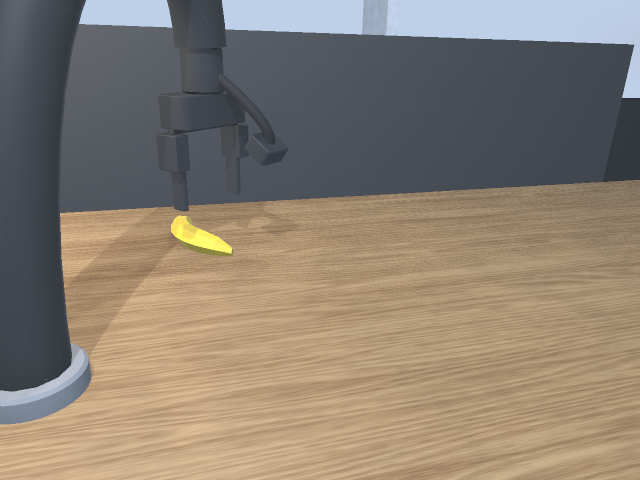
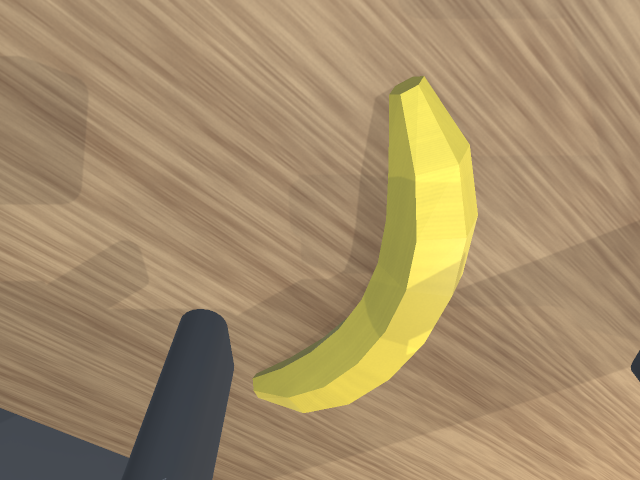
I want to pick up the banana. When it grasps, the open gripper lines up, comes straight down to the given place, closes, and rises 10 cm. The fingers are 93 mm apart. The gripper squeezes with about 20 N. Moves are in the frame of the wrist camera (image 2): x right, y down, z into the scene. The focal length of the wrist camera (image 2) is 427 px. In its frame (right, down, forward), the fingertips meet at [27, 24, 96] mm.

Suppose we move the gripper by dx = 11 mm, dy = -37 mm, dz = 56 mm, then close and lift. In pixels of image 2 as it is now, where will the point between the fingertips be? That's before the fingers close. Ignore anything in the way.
[424, 200]

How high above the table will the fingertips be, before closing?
6 mm

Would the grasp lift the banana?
Yes

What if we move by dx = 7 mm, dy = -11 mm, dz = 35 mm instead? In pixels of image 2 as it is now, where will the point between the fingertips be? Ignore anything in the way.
[430, 281]

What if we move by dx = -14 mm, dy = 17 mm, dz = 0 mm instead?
[374, 421]
